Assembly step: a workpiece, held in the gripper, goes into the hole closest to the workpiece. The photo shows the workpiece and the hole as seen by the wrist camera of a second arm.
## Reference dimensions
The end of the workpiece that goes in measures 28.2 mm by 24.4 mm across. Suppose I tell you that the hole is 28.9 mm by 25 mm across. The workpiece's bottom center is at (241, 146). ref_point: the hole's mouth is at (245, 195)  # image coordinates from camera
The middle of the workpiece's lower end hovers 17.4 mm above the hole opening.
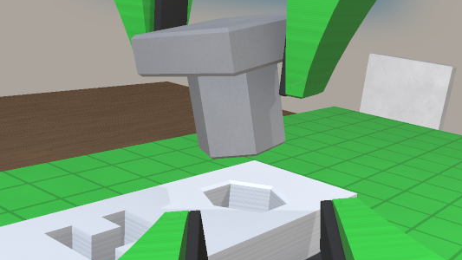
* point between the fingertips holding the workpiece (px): (227, 80)
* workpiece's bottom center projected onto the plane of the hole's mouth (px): (236, 198)
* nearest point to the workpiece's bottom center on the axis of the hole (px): (250, 144)
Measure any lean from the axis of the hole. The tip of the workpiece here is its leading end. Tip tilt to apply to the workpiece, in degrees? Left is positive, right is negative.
+13°
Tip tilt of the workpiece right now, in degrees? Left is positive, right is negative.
-13°
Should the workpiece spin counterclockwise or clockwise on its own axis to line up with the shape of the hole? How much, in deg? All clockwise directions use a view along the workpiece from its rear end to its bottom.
2° counterclockwise
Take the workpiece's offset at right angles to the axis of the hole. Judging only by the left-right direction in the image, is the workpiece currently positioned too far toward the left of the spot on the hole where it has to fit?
Yes
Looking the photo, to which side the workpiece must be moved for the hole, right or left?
Right
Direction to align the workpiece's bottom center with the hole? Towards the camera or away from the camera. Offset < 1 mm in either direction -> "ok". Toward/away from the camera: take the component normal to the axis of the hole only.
away
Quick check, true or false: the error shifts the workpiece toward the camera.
True
